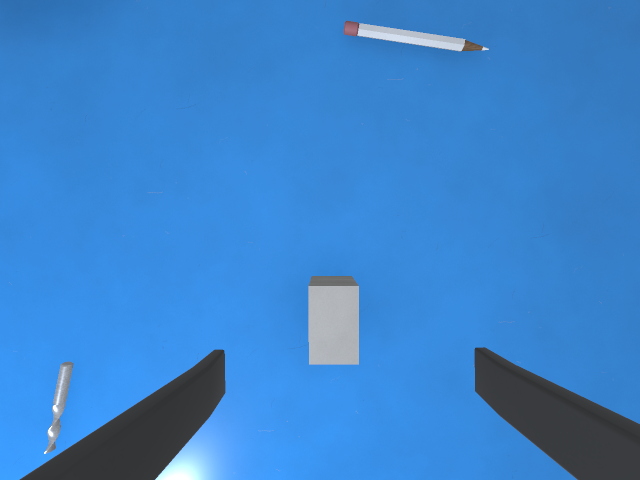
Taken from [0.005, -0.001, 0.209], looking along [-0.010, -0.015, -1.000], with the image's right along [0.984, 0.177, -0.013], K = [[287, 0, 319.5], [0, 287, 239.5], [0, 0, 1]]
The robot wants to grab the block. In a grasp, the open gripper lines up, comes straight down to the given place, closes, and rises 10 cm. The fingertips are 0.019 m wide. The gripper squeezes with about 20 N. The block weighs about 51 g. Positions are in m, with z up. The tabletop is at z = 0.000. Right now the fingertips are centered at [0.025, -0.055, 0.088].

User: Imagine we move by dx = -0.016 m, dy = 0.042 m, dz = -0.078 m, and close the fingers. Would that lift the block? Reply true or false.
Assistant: false

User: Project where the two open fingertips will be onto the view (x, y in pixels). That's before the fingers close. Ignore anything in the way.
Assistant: [251, 254] and [402, 252]

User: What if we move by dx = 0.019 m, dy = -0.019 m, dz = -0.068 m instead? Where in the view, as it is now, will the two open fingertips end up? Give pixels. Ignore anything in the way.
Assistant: [283, 355] and [443, 354]

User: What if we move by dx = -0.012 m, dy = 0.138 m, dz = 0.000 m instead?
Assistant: [253, 43] and [507, 38]

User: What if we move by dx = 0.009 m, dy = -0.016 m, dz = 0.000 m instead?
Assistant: [239, 412] and [488, 411]

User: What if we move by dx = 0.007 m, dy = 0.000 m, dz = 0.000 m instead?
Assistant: [242, 375] and [492, 373]

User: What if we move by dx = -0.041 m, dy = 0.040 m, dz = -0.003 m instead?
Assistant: [149, 262] and [392, 259]

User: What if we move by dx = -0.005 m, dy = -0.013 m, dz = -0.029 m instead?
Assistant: [229, 367] and [430, 365]
